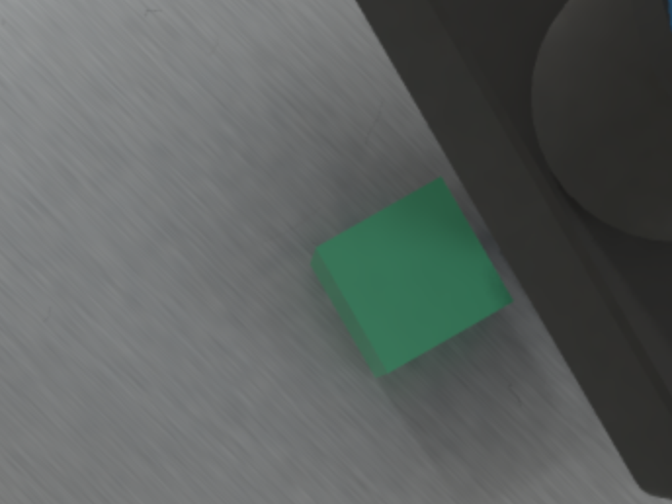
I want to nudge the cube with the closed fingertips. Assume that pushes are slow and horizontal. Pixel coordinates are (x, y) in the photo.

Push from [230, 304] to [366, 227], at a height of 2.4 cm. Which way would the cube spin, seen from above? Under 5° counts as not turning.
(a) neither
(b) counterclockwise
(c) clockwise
c
